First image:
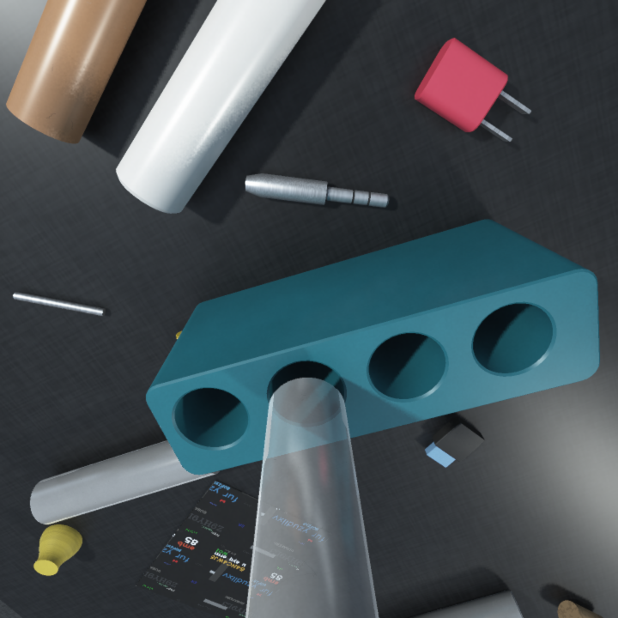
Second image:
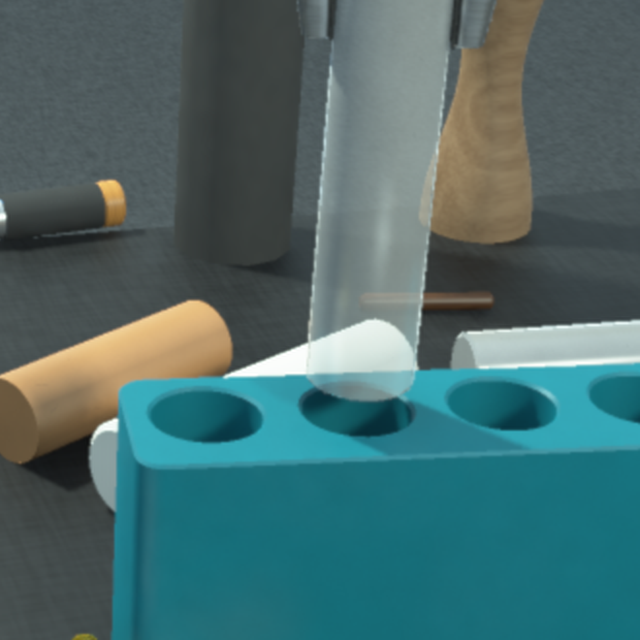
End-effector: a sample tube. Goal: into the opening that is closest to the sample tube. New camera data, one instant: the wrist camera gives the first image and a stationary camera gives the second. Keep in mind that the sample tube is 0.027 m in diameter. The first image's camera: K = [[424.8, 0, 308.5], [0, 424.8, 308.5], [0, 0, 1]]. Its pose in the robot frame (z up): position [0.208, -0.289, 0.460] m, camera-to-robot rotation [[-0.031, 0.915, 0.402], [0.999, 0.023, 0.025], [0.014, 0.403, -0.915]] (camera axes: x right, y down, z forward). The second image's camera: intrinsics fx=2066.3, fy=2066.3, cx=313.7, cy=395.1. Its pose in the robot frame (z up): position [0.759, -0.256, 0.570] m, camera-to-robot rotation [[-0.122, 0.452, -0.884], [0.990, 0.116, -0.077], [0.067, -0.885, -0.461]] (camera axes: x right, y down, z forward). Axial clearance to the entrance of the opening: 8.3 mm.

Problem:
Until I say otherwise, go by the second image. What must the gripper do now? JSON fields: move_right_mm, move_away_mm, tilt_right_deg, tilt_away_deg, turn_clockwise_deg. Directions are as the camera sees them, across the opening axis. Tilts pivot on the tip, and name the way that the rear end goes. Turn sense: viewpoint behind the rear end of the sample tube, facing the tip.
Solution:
{"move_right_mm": 0.1, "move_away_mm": -0.1, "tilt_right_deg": 0, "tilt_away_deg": 0, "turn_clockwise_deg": 0}
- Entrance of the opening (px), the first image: (306, 394)
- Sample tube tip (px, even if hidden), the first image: (306, 408)
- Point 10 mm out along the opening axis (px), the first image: (307, 411)
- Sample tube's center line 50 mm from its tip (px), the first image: (309, 533)
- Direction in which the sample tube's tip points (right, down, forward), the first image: [-0.02, -0.40, 0.92]
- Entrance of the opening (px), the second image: (357, 408)
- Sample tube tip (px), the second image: (359, 378)
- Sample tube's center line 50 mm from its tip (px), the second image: (376, 192)
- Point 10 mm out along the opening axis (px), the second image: (360, 372)
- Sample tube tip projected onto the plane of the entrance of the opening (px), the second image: (356, 408)
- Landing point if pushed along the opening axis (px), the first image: (306, 394)
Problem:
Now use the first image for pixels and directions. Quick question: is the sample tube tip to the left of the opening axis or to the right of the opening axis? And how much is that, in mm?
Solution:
0 mm
